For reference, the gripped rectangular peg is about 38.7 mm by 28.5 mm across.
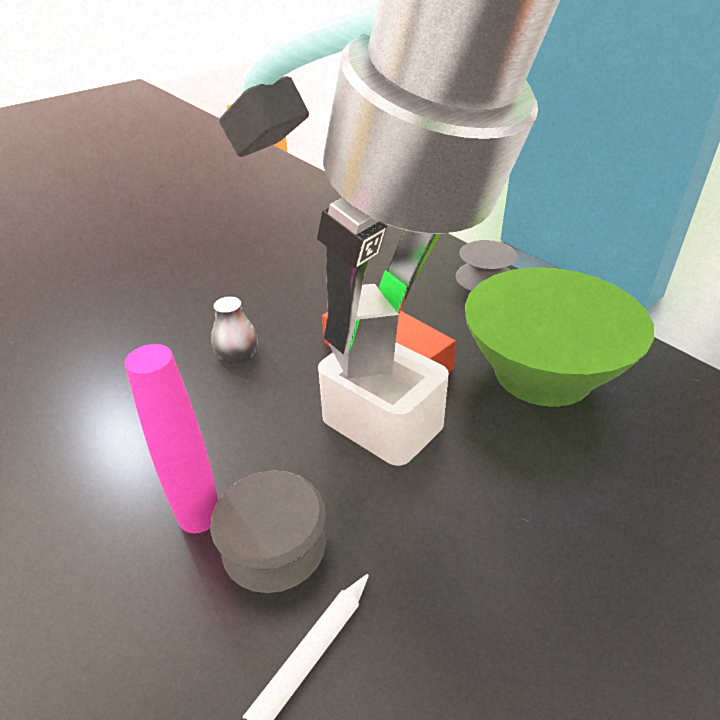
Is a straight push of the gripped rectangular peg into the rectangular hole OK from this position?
Not yet. Swing the gripped rectangular peg's back end 5° left and 6° to the near side, pivoting on its leading end. Roll it 31° counterclockwise, as seen from its back end. Shift the gripped rectangular peg 14 mm right and 11 mm to the near side. Then guide it straight in.

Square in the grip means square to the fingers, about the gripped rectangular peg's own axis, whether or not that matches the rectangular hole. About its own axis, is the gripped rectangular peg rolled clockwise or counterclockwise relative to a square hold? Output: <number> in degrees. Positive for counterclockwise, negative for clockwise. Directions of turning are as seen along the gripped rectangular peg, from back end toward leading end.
-31

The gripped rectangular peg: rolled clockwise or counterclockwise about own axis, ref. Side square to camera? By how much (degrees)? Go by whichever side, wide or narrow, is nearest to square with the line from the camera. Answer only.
Counterclockwise, 21°

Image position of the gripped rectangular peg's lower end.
(359, 359)

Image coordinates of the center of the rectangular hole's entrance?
(381, 375)

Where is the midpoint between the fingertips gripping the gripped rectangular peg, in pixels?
(363, 324)

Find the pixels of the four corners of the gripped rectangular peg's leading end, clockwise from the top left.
(331, 346), (369, 341), (389, 373), (348, 379)

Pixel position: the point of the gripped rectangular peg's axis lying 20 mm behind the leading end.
(361, 331)

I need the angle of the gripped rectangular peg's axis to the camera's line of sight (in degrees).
57°

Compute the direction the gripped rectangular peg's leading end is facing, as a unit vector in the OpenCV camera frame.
[-0.06, 0.83, 0.55]

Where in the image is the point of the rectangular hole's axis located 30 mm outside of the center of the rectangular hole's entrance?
(381, 336)

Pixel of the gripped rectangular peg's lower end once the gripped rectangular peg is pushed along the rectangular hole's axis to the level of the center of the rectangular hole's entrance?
(359, 364)

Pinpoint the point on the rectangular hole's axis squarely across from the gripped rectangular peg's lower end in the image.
(381, 371)
